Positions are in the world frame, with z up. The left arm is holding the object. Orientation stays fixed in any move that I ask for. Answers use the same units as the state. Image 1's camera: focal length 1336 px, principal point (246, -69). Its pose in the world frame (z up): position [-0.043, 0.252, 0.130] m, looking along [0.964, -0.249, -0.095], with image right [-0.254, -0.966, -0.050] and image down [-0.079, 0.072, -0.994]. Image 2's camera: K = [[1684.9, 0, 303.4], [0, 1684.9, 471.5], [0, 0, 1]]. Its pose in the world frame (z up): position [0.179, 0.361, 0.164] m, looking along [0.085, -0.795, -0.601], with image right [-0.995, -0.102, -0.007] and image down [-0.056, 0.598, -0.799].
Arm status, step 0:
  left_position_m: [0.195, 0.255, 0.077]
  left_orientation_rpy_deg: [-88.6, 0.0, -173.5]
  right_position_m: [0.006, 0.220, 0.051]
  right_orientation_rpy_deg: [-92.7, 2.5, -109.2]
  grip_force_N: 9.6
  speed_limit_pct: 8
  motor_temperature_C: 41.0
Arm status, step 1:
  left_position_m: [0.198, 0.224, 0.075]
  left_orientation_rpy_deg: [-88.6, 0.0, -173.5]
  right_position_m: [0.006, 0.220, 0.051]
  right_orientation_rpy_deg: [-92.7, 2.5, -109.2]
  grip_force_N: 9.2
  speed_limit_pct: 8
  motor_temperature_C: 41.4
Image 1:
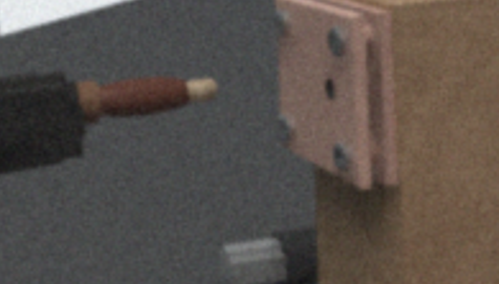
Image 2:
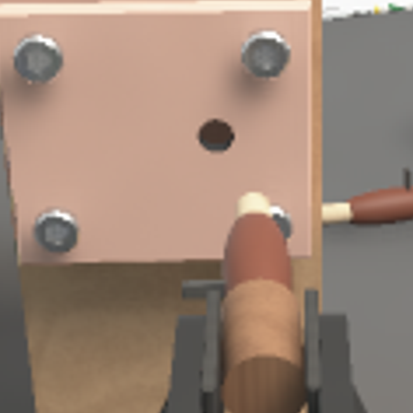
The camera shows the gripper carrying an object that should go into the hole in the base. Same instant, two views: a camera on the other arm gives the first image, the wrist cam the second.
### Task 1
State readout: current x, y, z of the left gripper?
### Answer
[0.198, 0.224, 0.075]
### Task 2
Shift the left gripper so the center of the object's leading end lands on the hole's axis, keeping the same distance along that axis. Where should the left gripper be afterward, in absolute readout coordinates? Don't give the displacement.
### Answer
[0.203, 0.225, 0.071]
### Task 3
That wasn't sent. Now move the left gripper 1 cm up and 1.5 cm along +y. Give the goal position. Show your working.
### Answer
Now at [0.198, 0.224, 0.075]
Move by [0.000, 0.015, 0.010]
x: 0.198 + 0.000 = 0.198
y: 0.224 + 0.015 = 0.239
z: 0.075 + 0.010 = 0.085
Final answer: [0.198, 0.239, 0.085]
